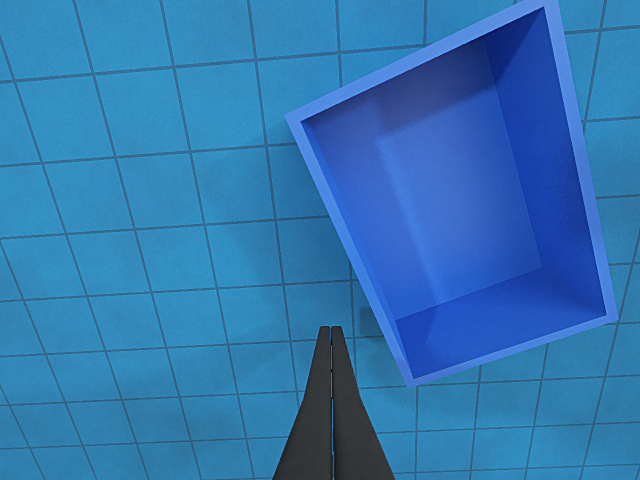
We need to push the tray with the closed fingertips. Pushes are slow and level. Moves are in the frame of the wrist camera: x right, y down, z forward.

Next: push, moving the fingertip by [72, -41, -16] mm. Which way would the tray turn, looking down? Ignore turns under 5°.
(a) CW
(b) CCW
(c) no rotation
b

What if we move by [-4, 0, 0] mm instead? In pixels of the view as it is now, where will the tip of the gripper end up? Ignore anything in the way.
[322, 340]
